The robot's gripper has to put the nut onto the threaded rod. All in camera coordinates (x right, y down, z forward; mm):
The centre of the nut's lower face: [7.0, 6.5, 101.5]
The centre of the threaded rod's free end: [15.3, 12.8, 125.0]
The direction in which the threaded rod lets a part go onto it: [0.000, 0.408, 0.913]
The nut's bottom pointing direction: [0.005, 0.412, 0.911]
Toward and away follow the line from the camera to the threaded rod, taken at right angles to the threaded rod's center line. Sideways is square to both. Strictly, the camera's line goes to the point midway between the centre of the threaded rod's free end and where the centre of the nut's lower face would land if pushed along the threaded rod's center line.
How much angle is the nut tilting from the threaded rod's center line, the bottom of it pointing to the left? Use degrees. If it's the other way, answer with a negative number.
0

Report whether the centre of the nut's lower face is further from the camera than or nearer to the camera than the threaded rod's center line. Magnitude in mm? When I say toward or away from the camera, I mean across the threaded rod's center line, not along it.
6.0 mm nearer

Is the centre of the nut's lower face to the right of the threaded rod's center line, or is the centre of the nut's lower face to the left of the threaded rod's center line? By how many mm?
6.9 mm left
